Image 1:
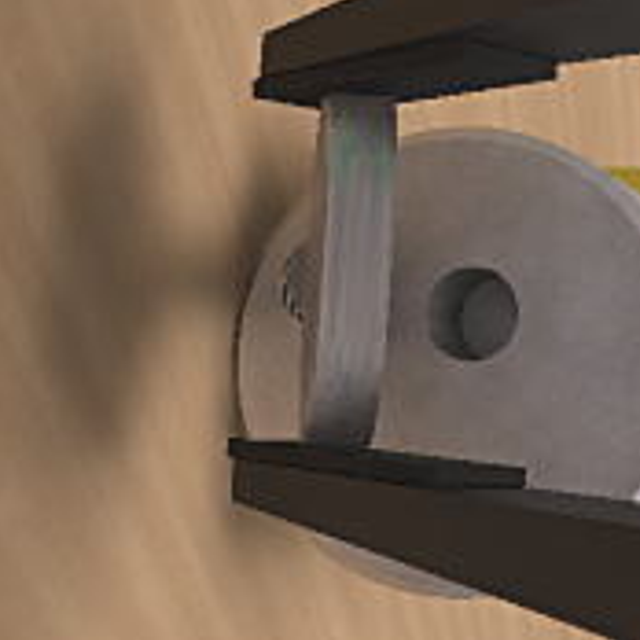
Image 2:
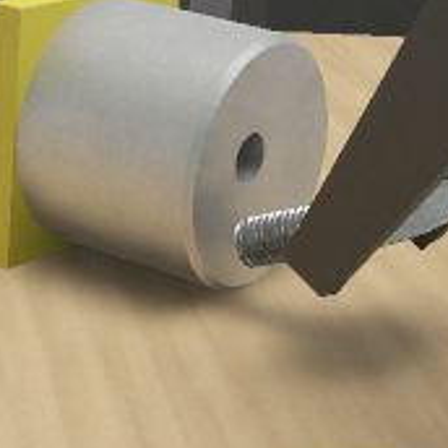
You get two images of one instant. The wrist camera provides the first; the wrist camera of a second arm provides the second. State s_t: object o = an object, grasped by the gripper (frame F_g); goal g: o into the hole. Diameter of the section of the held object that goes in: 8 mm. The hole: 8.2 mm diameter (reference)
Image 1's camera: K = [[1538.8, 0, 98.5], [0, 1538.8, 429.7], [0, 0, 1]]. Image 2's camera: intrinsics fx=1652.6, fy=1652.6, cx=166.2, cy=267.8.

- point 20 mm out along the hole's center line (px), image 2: (363, 190)
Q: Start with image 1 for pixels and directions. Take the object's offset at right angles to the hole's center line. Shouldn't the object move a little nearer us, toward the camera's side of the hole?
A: Yes
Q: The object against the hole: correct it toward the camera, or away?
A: toward the camera
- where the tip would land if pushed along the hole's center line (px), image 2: (234, 239)
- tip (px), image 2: (247, 243)
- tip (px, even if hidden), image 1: (323, 284)
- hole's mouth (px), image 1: (471, 314)
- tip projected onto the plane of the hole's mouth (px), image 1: (333, 286)
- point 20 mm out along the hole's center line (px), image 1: (397, 301)
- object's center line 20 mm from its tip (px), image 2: (357, 223)
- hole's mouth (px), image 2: (250, 158)
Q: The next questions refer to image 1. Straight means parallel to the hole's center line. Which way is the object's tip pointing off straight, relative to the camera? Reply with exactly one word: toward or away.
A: away
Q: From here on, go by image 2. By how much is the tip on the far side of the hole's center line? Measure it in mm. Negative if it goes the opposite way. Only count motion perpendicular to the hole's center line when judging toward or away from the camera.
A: +2.7
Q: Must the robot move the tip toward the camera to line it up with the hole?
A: yes
